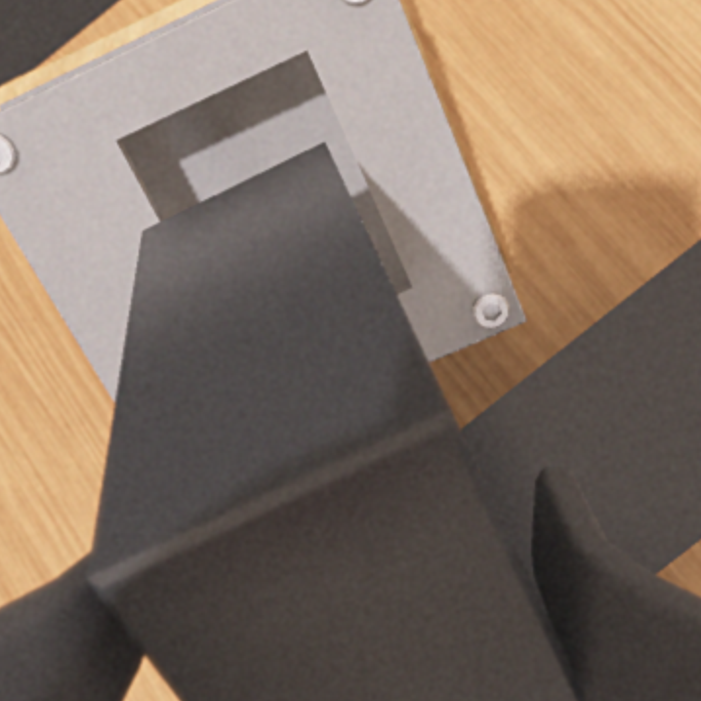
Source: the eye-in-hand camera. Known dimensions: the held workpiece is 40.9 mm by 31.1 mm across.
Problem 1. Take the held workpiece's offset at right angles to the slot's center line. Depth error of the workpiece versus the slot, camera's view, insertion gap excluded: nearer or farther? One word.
farther
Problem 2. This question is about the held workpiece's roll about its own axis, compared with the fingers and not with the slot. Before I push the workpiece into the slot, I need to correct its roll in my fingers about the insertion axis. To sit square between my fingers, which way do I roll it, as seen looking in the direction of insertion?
Clockwise
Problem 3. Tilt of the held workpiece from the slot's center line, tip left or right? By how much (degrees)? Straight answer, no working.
Left, 5 degrees
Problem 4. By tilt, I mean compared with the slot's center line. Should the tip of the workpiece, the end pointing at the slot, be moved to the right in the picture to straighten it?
Yes
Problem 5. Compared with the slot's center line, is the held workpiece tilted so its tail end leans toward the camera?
No
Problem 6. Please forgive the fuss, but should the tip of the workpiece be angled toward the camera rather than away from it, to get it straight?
No
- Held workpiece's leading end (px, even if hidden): (291, 295)
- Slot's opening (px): (269, 216)
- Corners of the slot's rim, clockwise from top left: (115, 140), (307, 49), (412, 287), (236, 364)
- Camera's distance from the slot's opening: 18.6 cm
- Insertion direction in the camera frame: [-0.06, -0.41, 0.91]
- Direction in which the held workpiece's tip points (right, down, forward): [-0.14, -0.44, 0.88]
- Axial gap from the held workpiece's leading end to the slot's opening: 2.1 cm
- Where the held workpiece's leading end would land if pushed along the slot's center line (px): (292, 257)
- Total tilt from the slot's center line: 5 degrees
